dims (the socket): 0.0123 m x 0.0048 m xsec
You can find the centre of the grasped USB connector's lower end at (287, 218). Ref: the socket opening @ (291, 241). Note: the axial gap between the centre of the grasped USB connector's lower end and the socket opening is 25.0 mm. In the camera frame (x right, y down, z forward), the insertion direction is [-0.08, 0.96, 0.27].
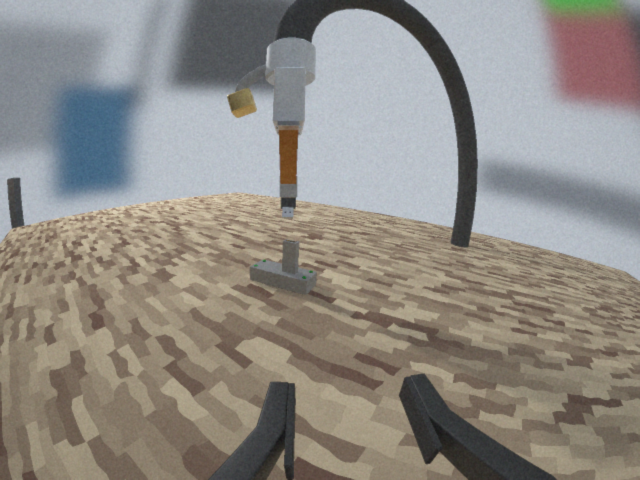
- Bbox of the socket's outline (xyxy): [285, 239, 297, 242]
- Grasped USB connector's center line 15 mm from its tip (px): (288, 205)
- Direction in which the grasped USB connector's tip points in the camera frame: [0.01, 0.96, -0.28]
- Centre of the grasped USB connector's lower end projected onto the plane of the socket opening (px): (286, 240)
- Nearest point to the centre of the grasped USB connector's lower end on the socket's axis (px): (292, 218)
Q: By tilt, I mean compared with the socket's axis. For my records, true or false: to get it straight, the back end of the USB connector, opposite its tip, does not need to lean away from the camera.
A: True
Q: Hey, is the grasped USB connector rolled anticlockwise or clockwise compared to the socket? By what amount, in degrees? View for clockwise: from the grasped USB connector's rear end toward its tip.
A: Hard to tell from this view: probably between 16 degrees anticlockwise and 58 degrees anticlockwise. I'd look again from closer, or from another side.
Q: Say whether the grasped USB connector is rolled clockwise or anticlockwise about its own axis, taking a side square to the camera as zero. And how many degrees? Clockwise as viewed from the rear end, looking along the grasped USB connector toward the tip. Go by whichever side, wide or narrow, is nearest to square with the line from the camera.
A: Unclear from this view: somewhere between 13 degrees clockwise and 29 degrees anticlockwise. A closer look or another angle would help.
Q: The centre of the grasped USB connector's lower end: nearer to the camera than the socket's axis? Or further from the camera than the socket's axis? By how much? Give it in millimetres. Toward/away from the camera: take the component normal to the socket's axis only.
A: Can't tell exactly from this view: probably between 0.0 mm and 16.0 mm further. A closer look or another angle would help.
